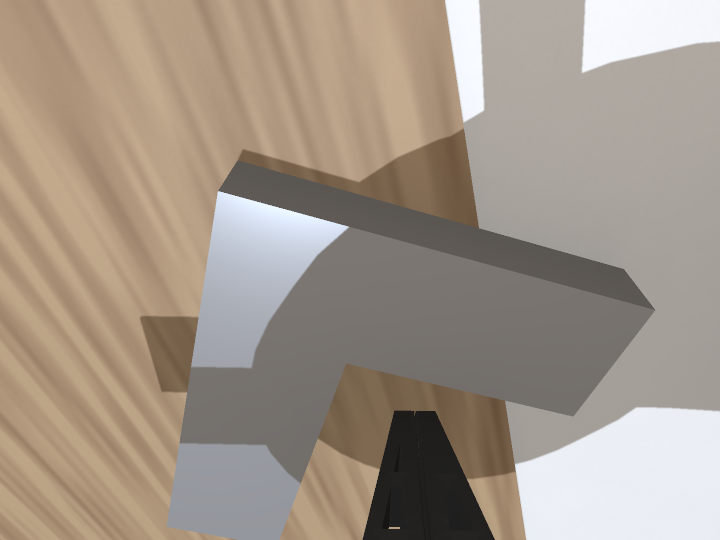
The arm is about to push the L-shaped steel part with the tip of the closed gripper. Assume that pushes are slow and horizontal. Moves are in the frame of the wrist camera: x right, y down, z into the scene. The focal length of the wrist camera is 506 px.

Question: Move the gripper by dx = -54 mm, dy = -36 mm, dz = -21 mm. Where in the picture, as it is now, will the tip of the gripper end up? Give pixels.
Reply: [120, 259]

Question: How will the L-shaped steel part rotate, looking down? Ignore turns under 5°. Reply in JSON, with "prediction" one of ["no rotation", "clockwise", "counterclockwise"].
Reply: {"prediction": "clockwise"}

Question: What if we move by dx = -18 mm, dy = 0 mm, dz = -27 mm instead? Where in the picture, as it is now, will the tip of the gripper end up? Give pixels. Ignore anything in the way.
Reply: [324, 472]

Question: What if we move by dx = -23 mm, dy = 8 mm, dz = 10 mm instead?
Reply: [312, 442]
